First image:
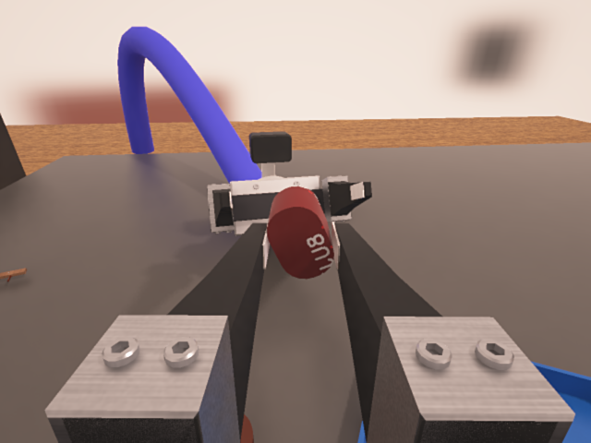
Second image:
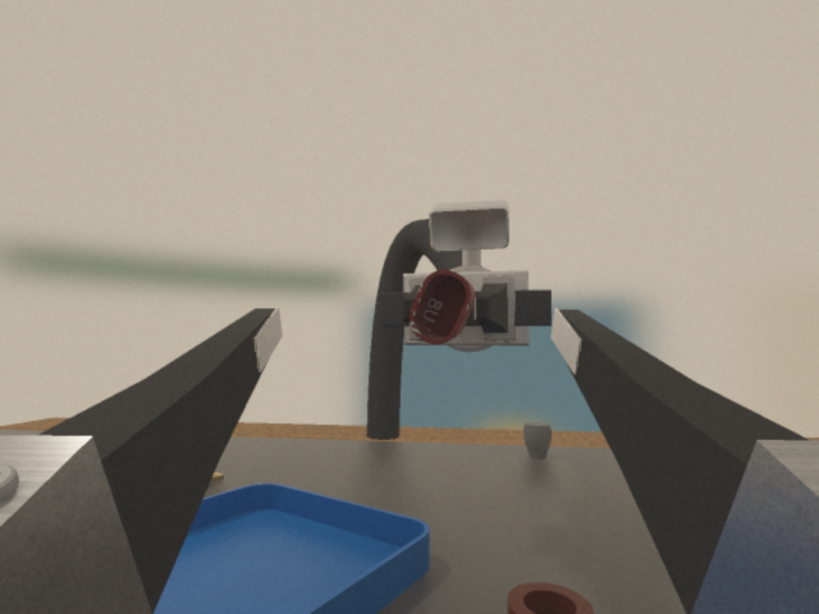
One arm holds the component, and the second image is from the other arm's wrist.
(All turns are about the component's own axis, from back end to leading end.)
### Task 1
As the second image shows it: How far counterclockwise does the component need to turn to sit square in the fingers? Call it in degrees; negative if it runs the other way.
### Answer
24
